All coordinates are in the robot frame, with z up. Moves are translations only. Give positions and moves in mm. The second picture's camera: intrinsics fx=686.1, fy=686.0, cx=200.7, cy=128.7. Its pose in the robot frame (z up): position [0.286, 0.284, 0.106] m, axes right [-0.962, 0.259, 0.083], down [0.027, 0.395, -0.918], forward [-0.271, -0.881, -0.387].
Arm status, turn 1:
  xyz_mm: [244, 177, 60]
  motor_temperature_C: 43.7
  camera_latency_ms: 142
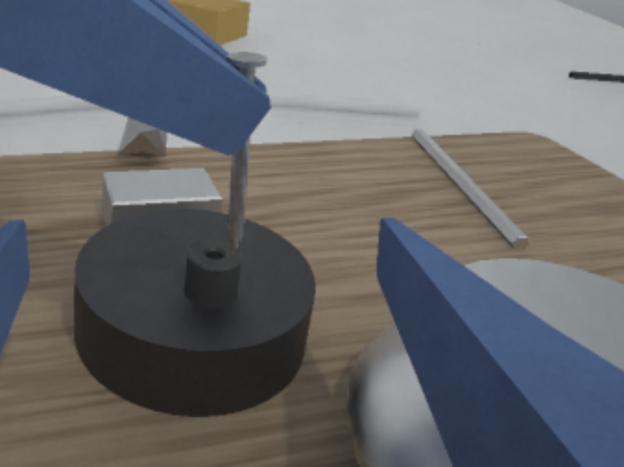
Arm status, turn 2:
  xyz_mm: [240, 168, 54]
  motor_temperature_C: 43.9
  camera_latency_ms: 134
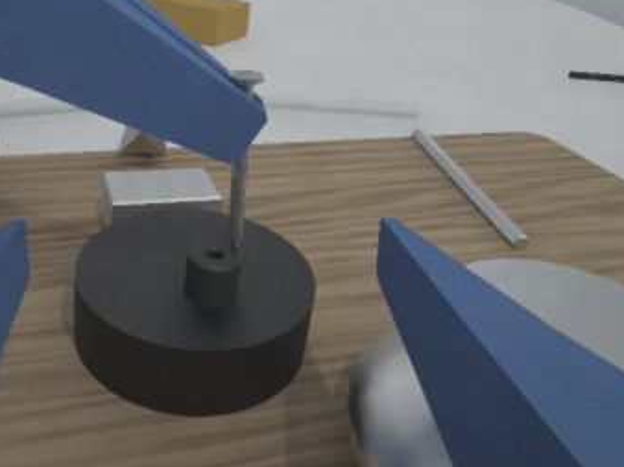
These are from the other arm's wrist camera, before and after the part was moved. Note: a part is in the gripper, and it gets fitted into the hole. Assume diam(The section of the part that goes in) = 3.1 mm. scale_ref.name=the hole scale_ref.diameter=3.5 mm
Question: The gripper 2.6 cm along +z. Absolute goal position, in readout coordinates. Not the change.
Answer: [240, 168, 80]

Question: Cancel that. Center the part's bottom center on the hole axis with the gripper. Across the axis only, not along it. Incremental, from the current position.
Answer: [4, -1, 0]

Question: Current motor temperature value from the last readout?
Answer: 43.9 C

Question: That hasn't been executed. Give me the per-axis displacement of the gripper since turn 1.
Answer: [-4, -9, -6]
